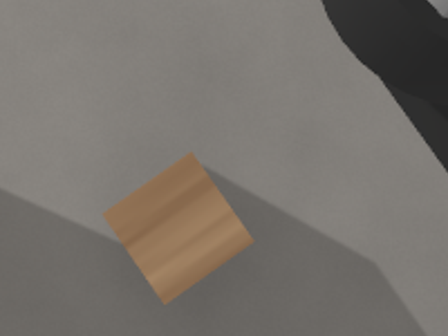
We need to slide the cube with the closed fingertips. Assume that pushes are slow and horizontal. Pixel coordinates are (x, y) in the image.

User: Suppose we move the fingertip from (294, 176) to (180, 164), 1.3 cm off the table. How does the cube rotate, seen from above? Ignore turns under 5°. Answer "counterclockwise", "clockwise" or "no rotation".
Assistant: counterclockwise
